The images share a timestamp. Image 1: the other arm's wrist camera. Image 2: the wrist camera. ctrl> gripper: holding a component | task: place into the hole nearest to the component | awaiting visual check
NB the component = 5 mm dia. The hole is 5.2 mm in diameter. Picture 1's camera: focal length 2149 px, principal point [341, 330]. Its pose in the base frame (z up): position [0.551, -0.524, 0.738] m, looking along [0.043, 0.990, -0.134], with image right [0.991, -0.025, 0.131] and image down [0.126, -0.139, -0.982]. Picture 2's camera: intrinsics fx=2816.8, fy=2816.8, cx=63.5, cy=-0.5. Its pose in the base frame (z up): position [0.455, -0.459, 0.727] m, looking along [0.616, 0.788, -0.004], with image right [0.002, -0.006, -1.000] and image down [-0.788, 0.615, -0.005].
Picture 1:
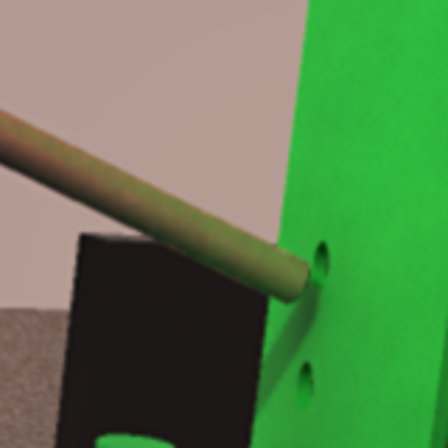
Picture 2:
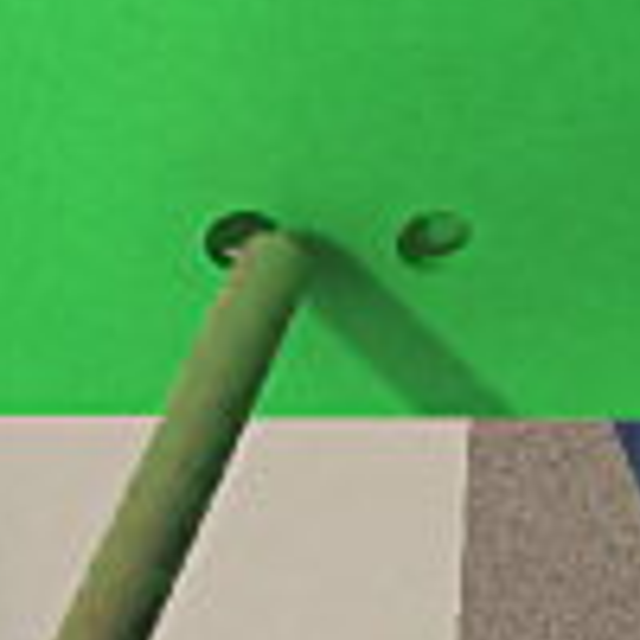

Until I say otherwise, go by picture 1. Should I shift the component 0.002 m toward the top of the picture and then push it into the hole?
Not yet. Tilt the component's back end 19.8° toward the bottom of the picture and 2.2° to the far side, pivoting on its leading end. Then make that move, and guide it straight in.
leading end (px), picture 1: [300, 285]
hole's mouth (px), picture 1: [320, 265]
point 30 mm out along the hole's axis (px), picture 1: [35, 238]
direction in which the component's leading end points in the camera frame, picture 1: [0.84, 0.41, 0.35]
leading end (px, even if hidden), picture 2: [278, 259]
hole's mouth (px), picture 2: [243, 241]
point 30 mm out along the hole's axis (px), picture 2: [270, 577]
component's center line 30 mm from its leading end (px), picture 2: [130, 578]
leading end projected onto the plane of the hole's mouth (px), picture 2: [276, 240]
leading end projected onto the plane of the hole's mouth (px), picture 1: [318, 286]
